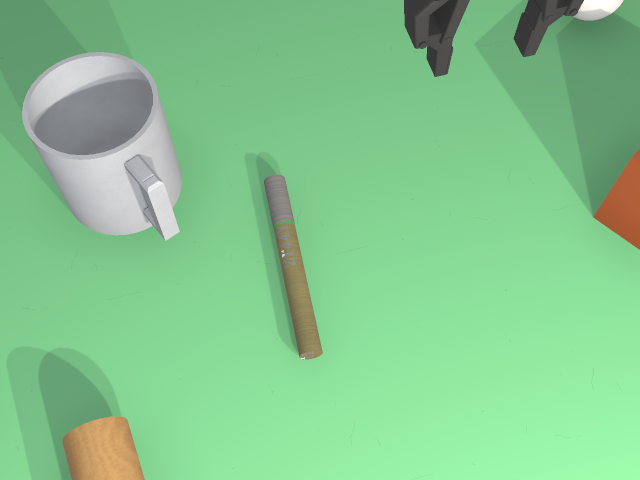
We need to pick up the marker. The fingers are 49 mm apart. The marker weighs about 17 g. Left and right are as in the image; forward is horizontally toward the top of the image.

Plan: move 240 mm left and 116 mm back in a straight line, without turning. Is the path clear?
Yes
